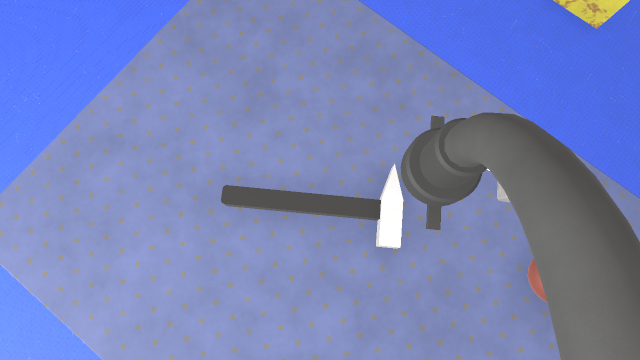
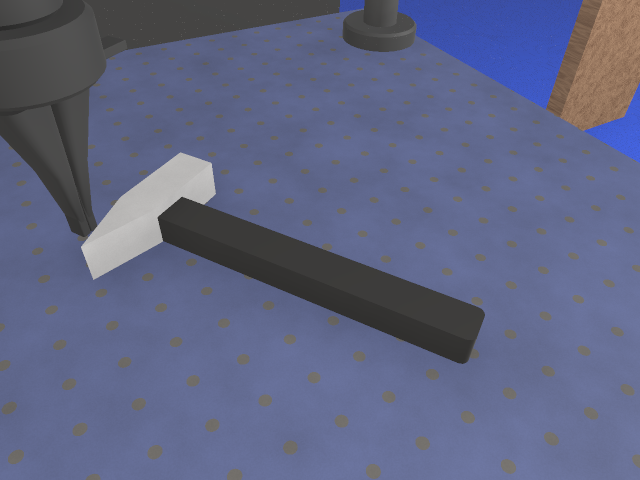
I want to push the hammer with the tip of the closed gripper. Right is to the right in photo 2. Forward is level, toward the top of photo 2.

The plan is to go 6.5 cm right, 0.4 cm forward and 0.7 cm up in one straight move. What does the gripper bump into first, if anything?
The hammer
